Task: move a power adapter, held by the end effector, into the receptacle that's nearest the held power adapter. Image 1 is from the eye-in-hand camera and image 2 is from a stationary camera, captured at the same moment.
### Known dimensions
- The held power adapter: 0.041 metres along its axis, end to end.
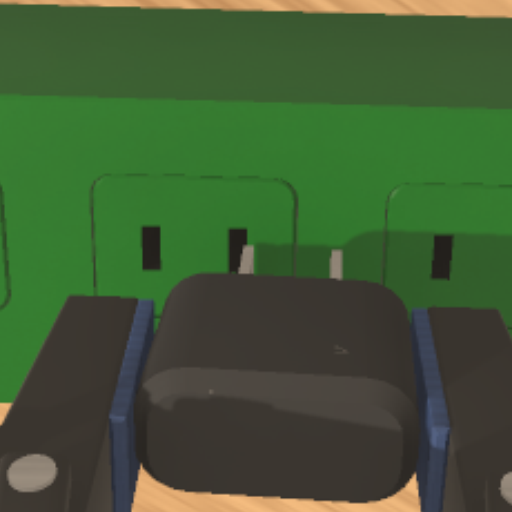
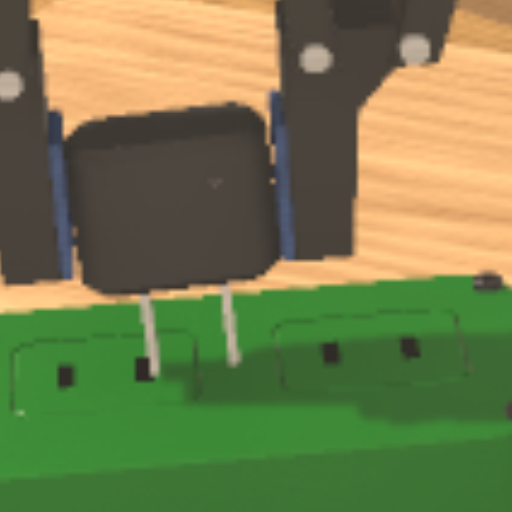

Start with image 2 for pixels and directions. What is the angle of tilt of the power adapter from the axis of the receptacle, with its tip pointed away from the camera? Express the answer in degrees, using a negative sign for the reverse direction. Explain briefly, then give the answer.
If it were straight, the power adapter would be seen about 60° from end-on
It's seen about 63° from end-on
Its tail end leans 63 - 60 = 3° away from the camera, so its tip points towards the camera
Answer: -3

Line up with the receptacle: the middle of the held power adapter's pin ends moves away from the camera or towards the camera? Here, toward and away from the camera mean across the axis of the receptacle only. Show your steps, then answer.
Image 2: tip at (194, 361), receptacle at (104, 372)
Image 1: tip at (292, 266), receptacle at (194, 249)
Let g be the gap along the axis, d the offset away from image 2's camera, and s the offset to the right in image 2
s ≈ 14.5 mm
In image 2 it looks 0.3 mm out along the axis: 0.87 g + 0.49 d - 0.01 s = 0.3
In image 1 it looks -0.1 mm out along the axis: 0.51 g - 0.85 d - 0.15 s = -0.1
Solving: g = 1.4 mm, d = -1.6 mm
Answer: away

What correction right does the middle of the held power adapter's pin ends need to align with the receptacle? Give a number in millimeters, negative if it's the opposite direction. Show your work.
Tip at (194, 361), receptacle at (104, 372)
Gap along the axis ≈ 1.4 mm
Pushed straight in, it lands at (195, 369)
Its miss has a component of 90.2 px right
Scale that way ≈ 6.23 px/mm
Offset = 90.2 / 6.23 = 14.5 mm
Answer: -14.5

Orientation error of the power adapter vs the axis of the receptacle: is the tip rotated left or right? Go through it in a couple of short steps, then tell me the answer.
Tip at (194, 361)
30 mm back along its center line: (171, 191)
If it were straight, that would be at (180, 194)
The difference has a component of 8.1 px left
At about 6.39 px/mm, that's 8.1 / 6.39 = 1.3 mm
Its tail end leans asin(1.3 / 30) = 2° that way, so its tip points right
Answer: right
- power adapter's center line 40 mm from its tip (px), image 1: (274, 440)
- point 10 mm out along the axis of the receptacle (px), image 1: (187, 286)
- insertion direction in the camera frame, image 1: [0.03, -0.36, 0.93]
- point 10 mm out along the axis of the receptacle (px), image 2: (99, 318)
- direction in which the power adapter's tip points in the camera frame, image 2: [0.12, 0.92, 0.36]
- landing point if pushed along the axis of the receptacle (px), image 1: (292, 261)

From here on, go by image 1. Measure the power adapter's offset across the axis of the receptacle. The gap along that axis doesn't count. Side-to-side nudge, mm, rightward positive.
-14.6 mm

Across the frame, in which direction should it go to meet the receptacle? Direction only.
left
